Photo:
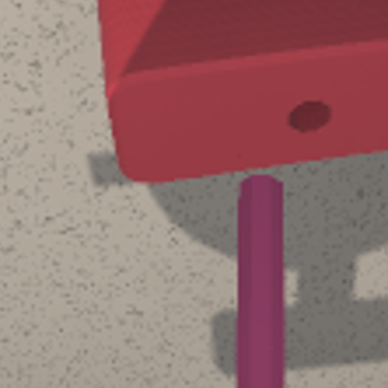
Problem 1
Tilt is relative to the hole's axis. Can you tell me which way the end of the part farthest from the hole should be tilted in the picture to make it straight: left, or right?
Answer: Right
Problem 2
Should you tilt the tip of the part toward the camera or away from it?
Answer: away
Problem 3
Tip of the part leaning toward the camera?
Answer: Yes
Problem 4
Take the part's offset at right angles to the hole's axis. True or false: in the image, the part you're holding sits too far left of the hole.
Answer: True
